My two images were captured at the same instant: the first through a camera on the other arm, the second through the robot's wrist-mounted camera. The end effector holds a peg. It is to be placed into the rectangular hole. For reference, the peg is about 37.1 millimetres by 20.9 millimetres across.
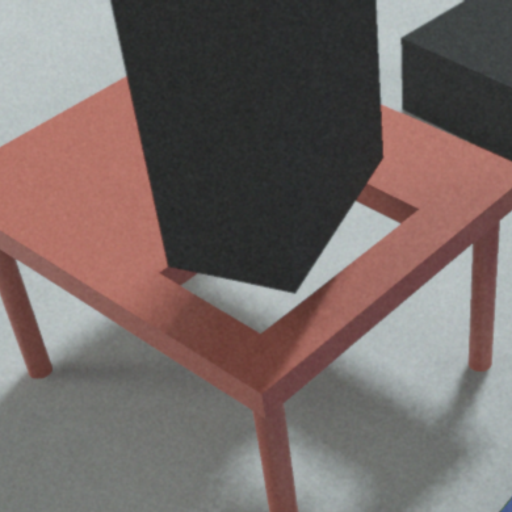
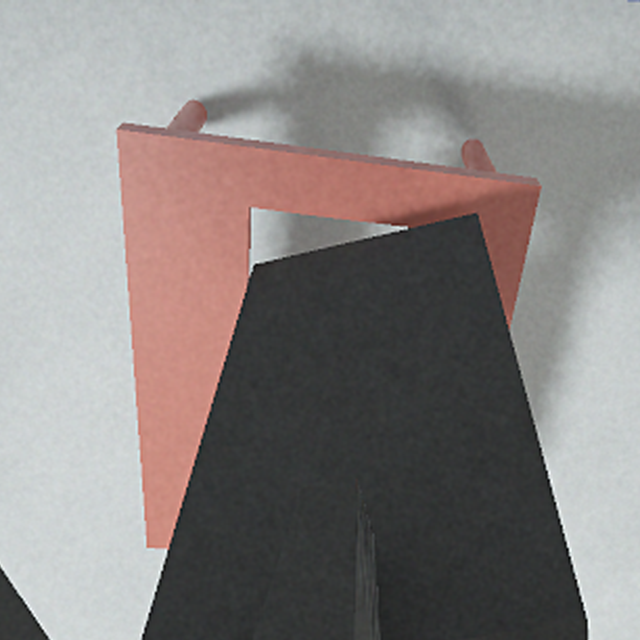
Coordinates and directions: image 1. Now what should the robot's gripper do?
Swing the peg's back end 2° toward the camera, pivoting on its tip. Roll it 20° clockwise, as seen from its back end. Shift the peg 1.3 mm right and 3.3 mm away from the camera. Then slide it straight in.
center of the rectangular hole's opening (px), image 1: x=292, y=240
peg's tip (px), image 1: x=281, y=209
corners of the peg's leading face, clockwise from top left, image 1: x=269, y=137, x=383, y=157, x=295, y=294, x=167, y=266
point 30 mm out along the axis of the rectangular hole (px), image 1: x=275, y=81
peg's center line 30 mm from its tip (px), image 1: x=259, y=33
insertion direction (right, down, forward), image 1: [0.01, 0.69, 0.72]
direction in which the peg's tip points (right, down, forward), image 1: [0.02, 0.71, 0.70]
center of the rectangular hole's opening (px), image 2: x=357, y=290
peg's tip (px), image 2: x=377, y=301
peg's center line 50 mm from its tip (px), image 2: x=377, y=458
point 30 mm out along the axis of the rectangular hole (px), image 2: x=358, y=360
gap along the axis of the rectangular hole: 9.1 mm
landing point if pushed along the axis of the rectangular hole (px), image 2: x=376, y=283
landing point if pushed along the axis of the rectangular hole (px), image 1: x=286, y=253
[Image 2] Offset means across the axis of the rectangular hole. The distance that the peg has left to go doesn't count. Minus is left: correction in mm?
-3.4 mm
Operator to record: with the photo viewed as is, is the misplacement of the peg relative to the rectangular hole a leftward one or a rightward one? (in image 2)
Rightward
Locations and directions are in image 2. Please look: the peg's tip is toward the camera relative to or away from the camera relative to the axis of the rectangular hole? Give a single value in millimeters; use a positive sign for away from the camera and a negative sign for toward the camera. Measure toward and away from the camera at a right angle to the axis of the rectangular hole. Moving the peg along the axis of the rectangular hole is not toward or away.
-1.1
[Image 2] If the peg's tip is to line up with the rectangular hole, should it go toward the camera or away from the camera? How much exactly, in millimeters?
away, 1.1 mm
